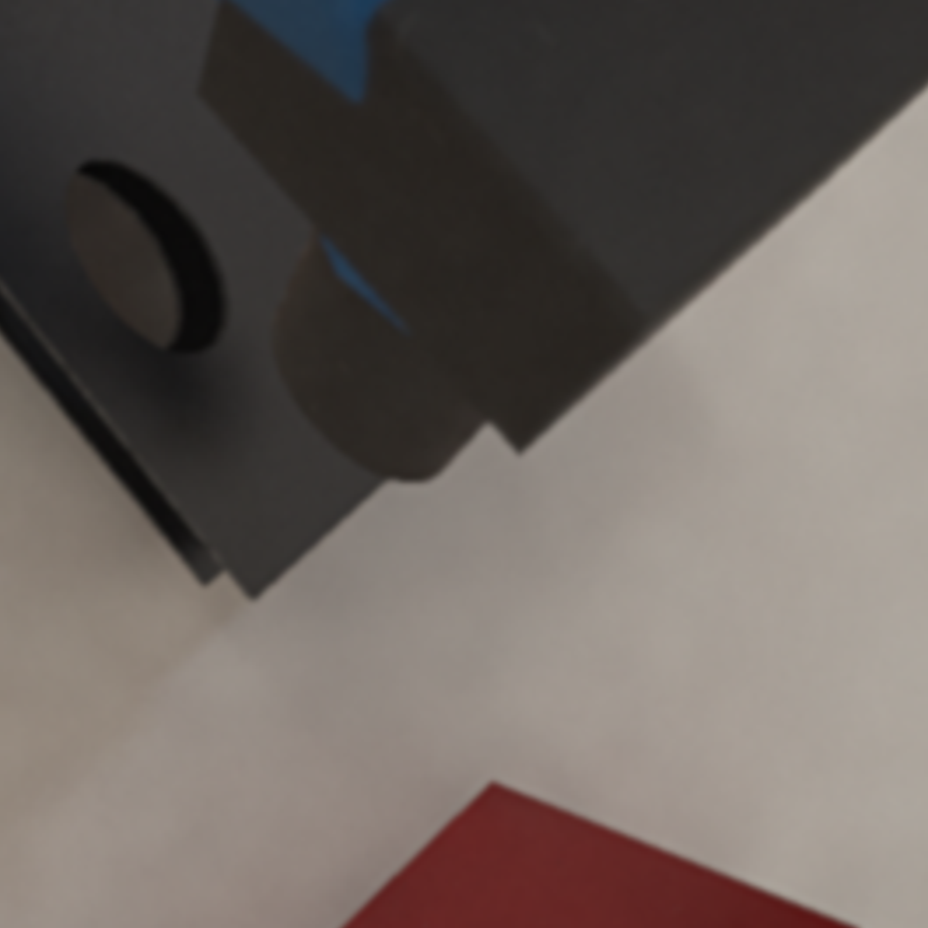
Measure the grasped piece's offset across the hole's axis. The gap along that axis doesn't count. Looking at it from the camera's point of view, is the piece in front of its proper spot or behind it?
behind

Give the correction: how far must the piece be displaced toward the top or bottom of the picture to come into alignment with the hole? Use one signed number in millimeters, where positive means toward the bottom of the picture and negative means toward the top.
-16.8 mm

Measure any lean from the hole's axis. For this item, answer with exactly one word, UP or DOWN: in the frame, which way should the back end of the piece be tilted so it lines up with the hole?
DOWN

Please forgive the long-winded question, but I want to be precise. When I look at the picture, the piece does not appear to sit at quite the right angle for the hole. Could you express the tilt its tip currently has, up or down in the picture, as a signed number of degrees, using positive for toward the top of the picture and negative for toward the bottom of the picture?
-18°

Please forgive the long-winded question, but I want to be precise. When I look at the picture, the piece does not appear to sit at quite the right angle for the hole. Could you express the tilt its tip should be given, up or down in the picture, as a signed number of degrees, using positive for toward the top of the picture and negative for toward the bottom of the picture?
+18°

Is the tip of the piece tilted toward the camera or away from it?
away

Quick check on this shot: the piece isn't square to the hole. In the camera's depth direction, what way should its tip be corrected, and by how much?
Toward the camera, 12°
